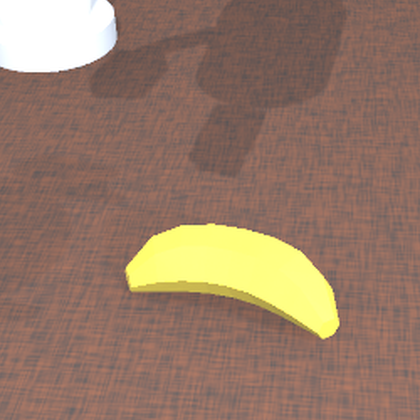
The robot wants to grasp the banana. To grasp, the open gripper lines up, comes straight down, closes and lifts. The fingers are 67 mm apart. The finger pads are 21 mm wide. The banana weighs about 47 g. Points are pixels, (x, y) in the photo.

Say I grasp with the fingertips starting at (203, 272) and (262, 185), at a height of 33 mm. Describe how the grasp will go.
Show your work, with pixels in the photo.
Way in: clear.
Between the pads: nothing. They close 5 mm short of it.
Answer: The fingers miss it, and close on air.
